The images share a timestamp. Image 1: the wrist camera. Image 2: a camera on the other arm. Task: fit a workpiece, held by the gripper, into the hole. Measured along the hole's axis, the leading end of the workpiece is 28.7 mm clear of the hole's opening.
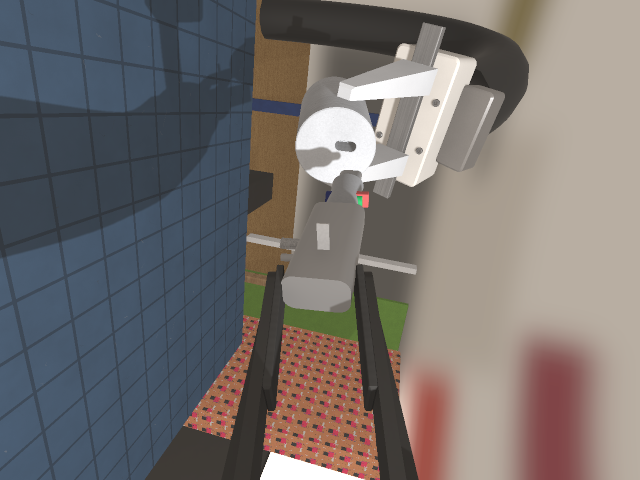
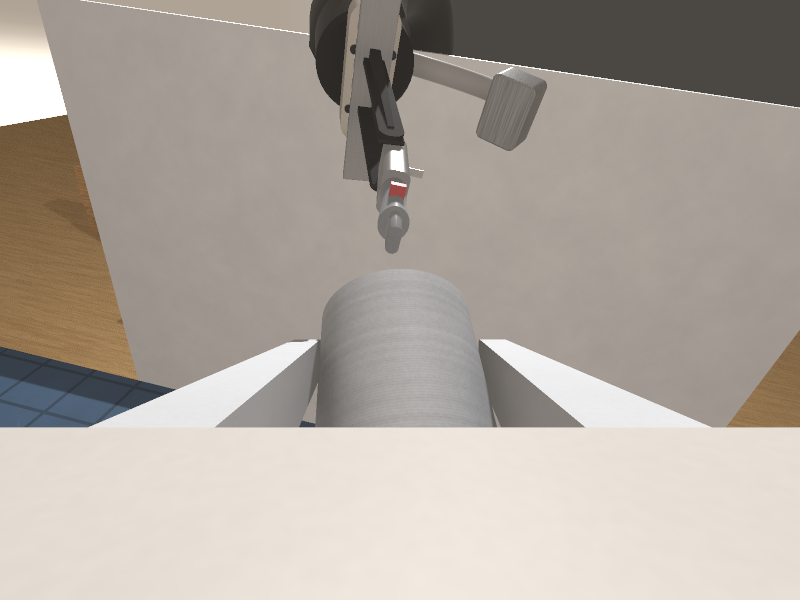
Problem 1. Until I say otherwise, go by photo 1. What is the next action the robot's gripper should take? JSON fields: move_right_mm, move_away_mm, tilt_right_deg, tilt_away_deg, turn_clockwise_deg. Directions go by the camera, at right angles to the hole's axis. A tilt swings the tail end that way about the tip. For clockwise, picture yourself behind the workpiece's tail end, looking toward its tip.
{"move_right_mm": -1.1, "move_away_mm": -1.2, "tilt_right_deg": 9, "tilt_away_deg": 7, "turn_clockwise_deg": 10}
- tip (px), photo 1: (351,174)
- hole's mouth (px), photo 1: (345,146)
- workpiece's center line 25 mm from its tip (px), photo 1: (343,198)
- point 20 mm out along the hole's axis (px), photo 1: (347,163)
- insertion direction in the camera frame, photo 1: [0.01, -0.62, 0.79]
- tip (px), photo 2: (393,241)
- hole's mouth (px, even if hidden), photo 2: (402,309)
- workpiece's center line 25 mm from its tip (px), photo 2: (393,208)
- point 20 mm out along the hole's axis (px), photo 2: (397,262)
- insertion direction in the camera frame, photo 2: [0.07, 0.73, -0.68]
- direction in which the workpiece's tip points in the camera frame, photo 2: [0.02, 0.59, -0.81]
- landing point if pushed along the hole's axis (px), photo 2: (400,306)
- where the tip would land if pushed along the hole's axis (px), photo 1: (347,148)
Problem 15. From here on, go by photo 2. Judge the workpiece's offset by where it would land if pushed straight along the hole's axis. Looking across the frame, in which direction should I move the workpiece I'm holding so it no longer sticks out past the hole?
To the right.
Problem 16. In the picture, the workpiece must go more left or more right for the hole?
More right
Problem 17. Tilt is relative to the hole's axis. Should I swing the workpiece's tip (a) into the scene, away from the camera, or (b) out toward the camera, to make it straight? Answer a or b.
a
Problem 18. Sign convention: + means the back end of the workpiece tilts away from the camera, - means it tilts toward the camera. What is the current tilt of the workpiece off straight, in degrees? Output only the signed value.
+11.1
